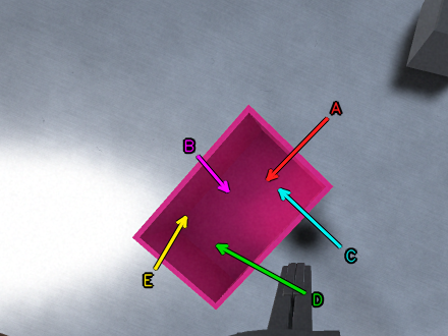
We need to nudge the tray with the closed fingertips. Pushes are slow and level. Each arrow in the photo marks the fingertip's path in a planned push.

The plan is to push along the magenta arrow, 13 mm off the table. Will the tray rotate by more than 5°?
No.
